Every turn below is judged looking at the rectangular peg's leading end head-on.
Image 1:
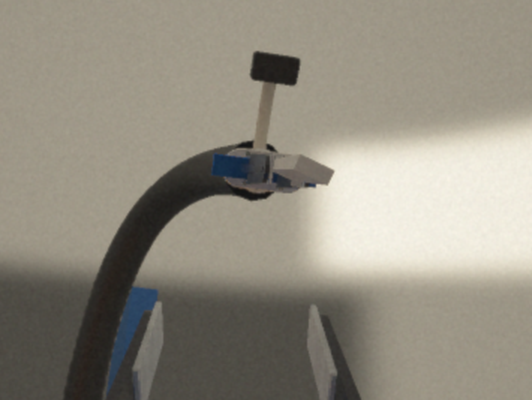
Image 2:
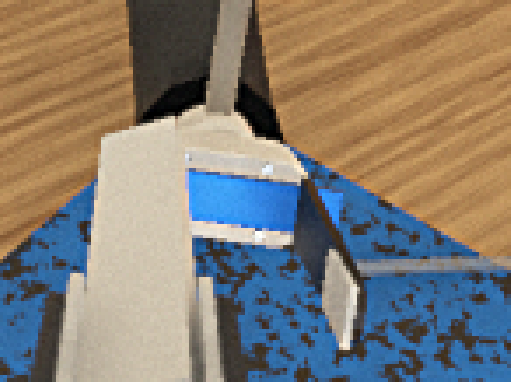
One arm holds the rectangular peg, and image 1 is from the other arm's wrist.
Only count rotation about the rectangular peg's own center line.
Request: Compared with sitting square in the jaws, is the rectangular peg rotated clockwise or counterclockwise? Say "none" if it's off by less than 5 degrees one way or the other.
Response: clockwise
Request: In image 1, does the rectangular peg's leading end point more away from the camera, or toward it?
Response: toward
